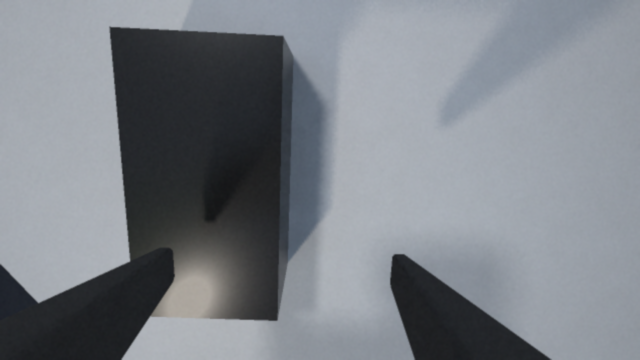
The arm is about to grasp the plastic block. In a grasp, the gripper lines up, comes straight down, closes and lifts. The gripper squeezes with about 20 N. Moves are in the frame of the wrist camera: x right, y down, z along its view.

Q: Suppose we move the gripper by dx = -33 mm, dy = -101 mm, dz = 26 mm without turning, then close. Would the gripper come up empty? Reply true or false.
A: true

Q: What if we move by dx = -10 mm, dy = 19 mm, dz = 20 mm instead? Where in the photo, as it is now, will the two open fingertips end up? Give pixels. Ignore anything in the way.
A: [171, 298] and [357, 303]

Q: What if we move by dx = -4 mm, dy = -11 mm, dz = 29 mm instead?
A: [194, 223] and [369, 228]

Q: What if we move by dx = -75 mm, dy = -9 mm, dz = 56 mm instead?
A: [75, 218] and [224, 223]

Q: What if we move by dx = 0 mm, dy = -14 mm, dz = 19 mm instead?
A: [194, 217] and [381, 222]
